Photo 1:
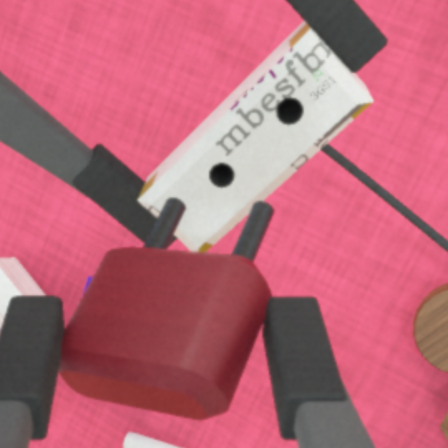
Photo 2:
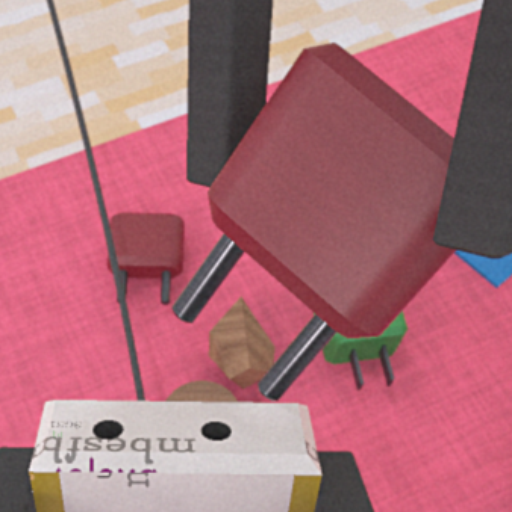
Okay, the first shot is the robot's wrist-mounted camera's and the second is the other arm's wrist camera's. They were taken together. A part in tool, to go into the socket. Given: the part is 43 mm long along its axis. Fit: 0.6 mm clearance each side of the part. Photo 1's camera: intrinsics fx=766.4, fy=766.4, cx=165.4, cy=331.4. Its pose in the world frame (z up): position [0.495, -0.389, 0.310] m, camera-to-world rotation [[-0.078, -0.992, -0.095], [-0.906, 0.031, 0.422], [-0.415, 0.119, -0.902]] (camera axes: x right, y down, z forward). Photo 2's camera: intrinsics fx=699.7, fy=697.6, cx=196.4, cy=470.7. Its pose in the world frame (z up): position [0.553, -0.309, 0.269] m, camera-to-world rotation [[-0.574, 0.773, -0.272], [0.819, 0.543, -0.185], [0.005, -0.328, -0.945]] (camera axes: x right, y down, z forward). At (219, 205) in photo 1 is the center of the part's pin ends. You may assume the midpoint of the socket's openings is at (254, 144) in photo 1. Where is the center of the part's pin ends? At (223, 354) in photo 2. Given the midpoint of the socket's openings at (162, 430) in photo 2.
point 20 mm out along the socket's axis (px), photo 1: (253, 174)
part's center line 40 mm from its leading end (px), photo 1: (138, 377)
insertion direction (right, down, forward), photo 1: [0.11, -0.49, 0.87]
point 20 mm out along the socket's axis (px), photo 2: (161, 332)
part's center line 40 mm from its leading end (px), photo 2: (395, 133)
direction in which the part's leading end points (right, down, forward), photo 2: [-0.57, 0.69, 0.45]
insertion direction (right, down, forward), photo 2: [-0.03, 0.73, 0.68]
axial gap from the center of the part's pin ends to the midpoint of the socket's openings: 15.4 mm
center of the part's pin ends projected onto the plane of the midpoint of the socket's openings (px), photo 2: (218, 427)
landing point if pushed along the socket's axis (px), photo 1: (223, 180)
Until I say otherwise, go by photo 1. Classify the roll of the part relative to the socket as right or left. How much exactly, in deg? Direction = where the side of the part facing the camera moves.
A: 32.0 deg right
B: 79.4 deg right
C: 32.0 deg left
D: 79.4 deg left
A
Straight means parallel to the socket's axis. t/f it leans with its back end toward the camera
false
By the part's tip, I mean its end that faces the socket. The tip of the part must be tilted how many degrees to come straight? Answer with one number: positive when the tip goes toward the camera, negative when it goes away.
-31.6°
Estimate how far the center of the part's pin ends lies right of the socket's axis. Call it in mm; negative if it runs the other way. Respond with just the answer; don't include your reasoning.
-5.7
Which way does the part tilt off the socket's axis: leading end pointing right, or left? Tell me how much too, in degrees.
right, 14.8 deg
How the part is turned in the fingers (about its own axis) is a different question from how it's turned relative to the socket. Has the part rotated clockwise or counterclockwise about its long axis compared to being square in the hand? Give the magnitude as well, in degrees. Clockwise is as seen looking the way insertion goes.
counterclockwise, 22.6 deg
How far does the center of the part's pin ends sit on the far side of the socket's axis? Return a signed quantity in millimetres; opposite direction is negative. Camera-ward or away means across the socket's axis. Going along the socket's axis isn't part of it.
8.2
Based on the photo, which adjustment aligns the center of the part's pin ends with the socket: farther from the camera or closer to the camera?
closer
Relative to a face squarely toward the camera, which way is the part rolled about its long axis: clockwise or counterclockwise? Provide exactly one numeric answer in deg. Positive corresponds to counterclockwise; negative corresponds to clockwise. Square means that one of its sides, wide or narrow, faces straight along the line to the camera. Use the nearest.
34.4
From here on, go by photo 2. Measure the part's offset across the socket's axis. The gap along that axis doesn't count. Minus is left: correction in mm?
-10.0 mm
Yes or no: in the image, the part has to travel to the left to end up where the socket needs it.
Yes
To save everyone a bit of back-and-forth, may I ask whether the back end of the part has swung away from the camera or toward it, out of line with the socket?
Away
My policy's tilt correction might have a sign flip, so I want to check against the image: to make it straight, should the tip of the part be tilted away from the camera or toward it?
The tip should be tilted away from the camera.
